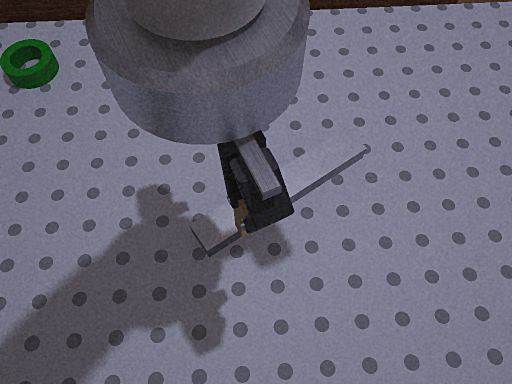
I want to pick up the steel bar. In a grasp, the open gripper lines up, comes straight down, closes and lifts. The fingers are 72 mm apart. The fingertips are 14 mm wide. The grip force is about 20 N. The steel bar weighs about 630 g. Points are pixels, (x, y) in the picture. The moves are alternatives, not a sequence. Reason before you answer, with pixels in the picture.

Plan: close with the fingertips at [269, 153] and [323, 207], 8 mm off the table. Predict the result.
Way in: clear.
The fingers overlap it by 9 mm from their tips.
Width at the pads: 28 mm
Once gripped, the pads press on it head-on.
Weight: about 630 g
Center of mass: [281, 189], 17 mm horizontally from the middle of where it's gripped
The pads can hold that.
Answer: It's held firmly, and lifts cleanly.

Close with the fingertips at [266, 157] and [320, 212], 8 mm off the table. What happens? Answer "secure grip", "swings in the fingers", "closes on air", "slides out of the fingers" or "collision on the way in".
Way in: clear.
The fingers overlap it by 9 mm from their tips.
Width at the pads: 28 mm
Once gripped, the pads press on it about 5° from head-on.
Weight: about 630 g
Center of mass: [281, 189], 11 mm horizontally from the middle of where it's gripped
The pads can hold that.
Answer: secure grip
